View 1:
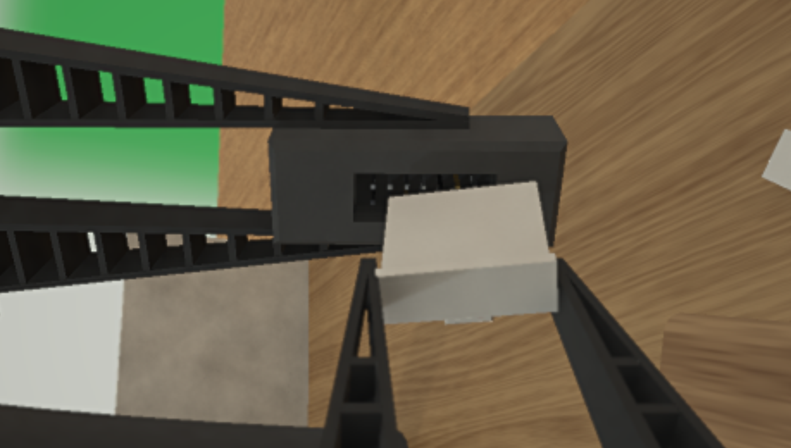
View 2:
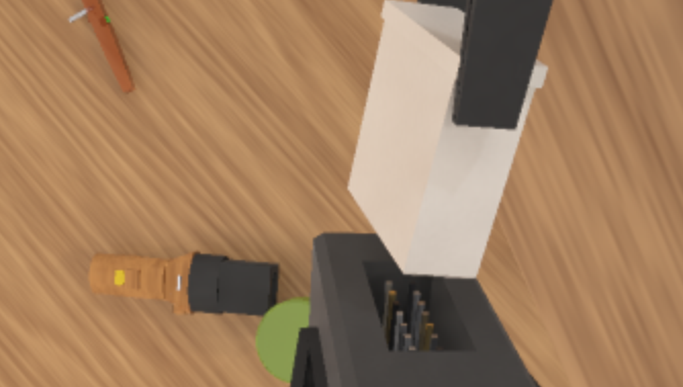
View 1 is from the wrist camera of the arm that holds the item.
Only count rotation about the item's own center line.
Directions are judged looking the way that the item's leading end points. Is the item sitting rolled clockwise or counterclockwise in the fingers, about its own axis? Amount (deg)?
11 deg counterclockwise
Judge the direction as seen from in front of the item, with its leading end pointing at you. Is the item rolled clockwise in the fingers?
yes
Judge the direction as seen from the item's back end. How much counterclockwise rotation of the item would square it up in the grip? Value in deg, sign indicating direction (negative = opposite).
-11
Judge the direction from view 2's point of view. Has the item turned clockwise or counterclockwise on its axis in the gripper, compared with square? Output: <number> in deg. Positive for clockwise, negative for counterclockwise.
-11
